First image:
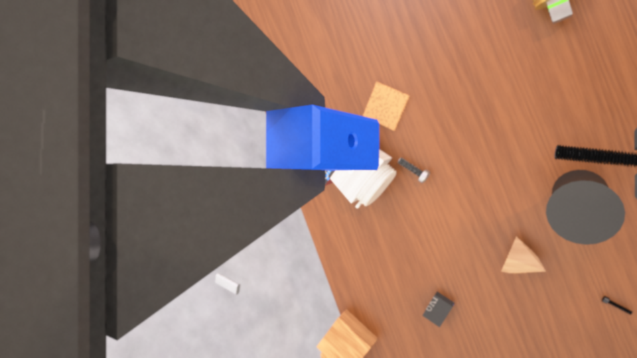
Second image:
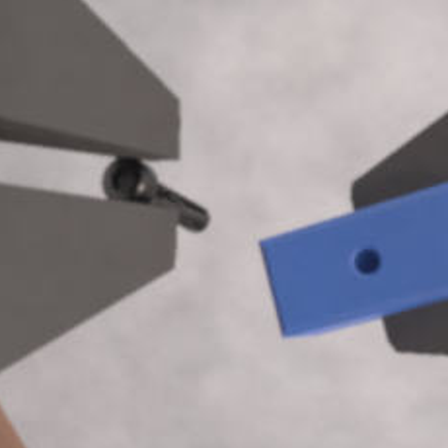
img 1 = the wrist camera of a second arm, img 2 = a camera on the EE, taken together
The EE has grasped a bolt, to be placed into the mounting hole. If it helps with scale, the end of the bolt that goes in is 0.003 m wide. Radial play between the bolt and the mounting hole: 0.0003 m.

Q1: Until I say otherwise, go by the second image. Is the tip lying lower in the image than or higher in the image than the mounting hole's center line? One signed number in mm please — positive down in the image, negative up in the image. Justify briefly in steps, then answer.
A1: Tip at x=197, y=220, mounting hole at x=365, y=261
Gap along the axis ≈ 44.2 mm
Pushed straight in, it lands at x=332, y=238
Its miss has a component of 19.4 px up in the image
Scale that way ≈ 7.29 px/mm
Offset = 19.4 / 7.29 = 2.7 mm
=> -2.7
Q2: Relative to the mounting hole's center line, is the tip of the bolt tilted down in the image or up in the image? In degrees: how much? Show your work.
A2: Tip at x=197, y=220
10 mm back along its center line: x=156, y=197
If it were straight, that would be at x=154, y=214
The difference has a component of 16.8 px up in the image
At about 10.26 px/mm, that's 16.8 / 10.26 = 1.6 mm
Its rear end leans asin(1.6 / 10) = 9° that way, so its tip points down in the image
=> down, 9°
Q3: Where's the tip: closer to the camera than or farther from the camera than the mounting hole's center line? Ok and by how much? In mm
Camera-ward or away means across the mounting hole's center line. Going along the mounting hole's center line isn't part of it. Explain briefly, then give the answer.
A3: The second image: tip at x=197, y=220, mounting hole at x=365, y=261
The first image: tip at x=556, y=152, mounting hole at x=352, y=140
Let g be the gap along the axis, d the offset away from the second image's camera, and s the offset downward in the second image
s ≈ -2.7 mm
In the second image it looks 17.6 mm out along the axis: 0.29 g + 0.96 d + 0.03 s = 17.6
In the first image it looks 39.1 mm out along the axis: 0.84 g + 0.47 d + 0.25 s = 39.1
Solving: g = 44.6 mm, d = 5.0 mm
=> farther, 5.0 mm
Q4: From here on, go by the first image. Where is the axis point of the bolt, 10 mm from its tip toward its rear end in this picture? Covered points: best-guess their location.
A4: x=620, y=158
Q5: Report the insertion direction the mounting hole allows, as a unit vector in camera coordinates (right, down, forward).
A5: [-0.79, 0.00, 0.61]
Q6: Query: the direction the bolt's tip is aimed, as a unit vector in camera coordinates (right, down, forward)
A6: [-0.74, -0.15, 0.65]
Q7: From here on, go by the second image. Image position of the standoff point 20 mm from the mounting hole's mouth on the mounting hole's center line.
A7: x=316, y=257
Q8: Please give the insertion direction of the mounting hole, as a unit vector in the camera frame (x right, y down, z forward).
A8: [0.47, 0.01, 0.88]
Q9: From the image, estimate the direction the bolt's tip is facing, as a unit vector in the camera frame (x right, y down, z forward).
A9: [0.46, 0.17, 0.87]
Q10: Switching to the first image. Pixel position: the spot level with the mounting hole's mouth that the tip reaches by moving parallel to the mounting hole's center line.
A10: x=360, y=158
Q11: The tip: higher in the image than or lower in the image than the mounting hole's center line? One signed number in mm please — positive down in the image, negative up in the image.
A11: 4.7
